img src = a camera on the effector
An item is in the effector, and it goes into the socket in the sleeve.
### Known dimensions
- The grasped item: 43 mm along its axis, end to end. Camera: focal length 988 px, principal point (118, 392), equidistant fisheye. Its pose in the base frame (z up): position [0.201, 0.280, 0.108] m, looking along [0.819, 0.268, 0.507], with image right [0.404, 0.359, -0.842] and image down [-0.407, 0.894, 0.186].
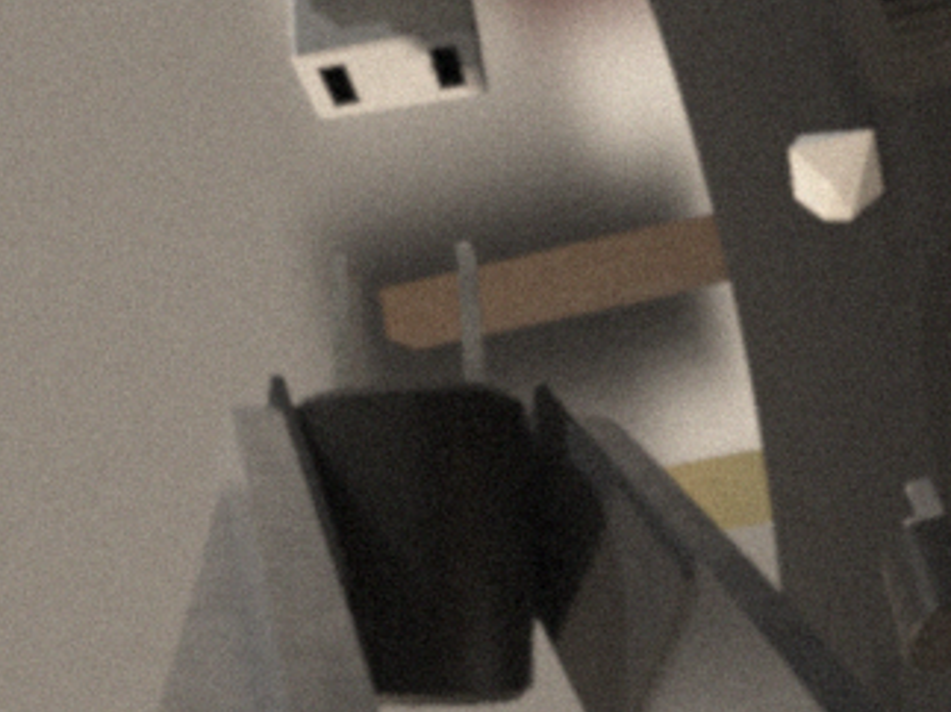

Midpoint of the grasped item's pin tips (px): (405, 259)
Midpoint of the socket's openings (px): (393, 76)
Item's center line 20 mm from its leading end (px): (413, 454)
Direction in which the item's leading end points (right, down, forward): [0.04, -0.97, 0.23]
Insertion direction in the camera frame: [0.06, -0.95, 0.31]
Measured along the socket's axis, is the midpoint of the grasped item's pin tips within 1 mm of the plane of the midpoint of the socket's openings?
No
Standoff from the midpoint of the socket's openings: 23.4 mm
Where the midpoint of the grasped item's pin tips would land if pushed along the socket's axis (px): (390, 75)
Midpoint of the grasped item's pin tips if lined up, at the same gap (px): (409, 261)
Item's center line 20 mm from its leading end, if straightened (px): (414, 450)
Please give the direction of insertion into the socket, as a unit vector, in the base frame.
[0.67, -0.74, -0.06]
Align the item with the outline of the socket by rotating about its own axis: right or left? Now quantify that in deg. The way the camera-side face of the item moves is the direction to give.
0 deg
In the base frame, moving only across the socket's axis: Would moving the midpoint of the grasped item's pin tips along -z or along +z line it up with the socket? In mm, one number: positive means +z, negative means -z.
-0.2
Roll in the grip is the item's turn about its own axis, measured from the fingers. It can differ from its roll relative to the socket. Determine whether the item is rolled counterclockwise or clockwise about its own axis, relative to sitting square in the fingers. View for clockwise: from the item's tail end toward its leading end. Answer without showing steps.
Counterclockwise
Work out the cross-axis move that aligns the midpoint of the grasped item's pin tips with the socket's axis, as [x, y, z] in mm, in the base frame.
[0.3, 0.3, -0.2]
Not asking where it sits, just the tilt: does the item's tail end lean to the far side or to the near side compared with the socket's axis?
Far side
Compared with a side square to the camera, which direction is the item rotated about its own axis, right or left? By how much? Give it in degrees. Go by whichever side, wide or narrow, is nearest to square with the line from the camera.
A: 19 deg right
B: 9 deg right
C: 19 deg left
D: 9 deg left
D
